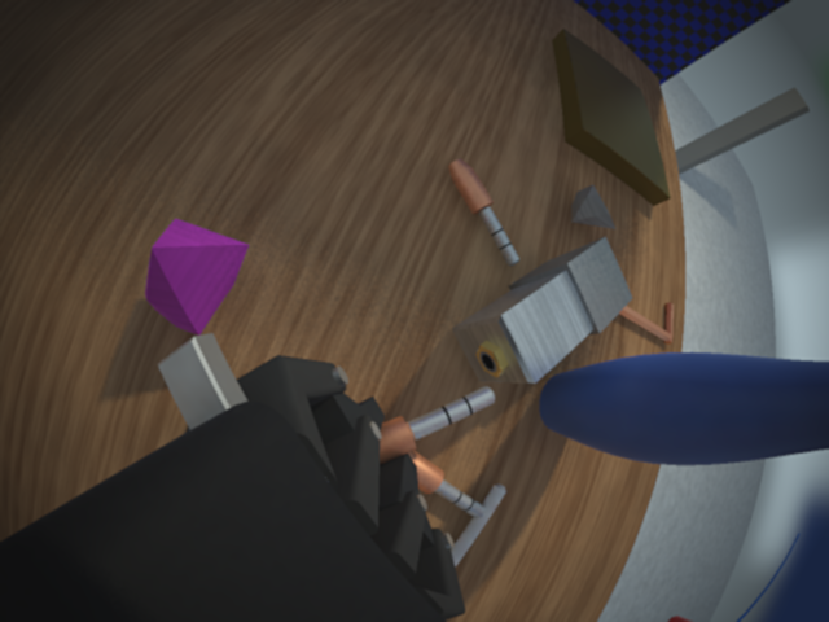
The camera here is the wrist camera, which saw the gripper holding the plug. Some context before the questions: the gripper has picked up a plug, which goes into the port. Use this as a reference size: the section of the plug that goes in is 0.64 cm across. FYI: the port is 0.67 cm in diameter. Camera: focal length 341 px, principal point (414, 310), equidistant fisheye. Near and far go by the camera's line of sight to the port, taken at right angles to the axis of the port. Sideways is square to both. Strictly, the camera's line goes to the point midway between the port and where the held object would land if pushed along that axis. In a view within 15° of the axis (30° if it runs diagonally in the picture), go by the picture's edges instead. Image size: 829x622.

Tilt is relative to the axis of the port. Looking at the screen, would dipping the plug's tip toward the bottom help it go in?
No

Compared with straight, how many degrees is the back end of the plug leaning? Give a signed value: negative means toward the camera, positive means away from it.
+6°

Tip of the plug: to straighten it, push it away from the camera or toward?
Away

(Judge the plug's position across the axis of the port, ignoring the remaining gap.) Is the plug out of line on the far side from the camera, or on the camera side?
On the camera side, 6 mm.

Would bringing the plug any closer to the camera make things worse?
Yes
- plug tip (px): (491, 393)
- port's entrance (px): (488, 362)
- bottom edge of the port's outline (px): (493, 369)
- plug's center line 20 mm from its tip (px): (437, 419)
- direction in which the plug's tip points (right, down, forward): [0.91, -0.35, 0.23]
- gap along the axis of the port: 9 mm
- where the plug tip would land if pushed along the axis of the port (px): (510, 379)
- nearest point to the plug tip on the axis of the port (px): (469, 375)
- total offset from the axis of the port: 11 mm
